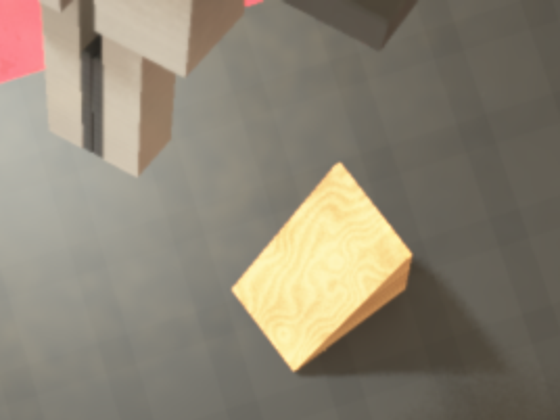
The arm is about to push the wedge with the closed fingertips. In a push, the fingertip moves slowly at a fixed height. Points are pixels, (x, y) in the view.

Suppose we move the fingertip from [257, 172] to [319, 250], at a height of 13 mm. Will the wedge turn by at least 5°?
No.
